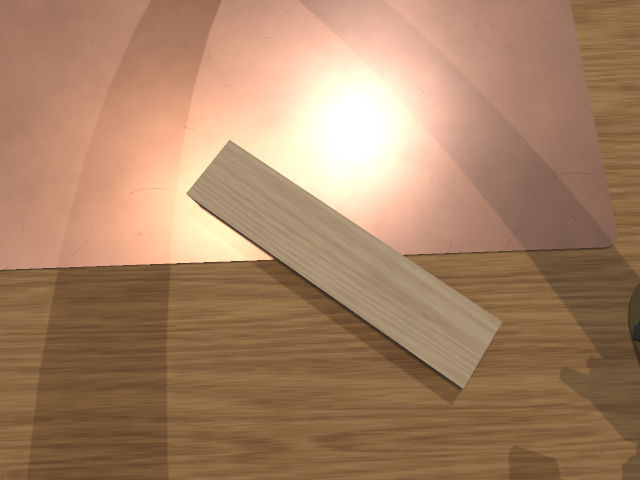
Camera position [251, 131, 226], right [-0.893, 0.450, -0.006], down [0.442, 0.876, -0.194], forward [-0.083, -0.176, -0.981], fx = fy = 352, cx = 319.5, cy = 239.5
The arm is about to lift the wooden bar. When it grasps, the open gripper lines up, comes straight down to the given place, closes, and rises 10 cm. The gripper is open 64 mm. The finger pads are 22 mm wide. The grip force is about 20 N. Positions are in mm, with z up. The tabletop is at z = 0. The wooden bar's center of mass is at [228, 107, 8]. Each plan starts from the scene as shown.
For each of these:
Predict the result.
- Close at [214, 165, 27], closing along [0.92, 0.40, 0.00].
The fingers miss it, and close on air.
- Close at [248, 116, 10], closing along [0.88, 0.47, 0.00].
A finger hits the wooden bar on the way in.
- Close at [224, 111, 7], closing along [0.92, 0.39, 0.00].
It's held firmly, and lifts cleanly.
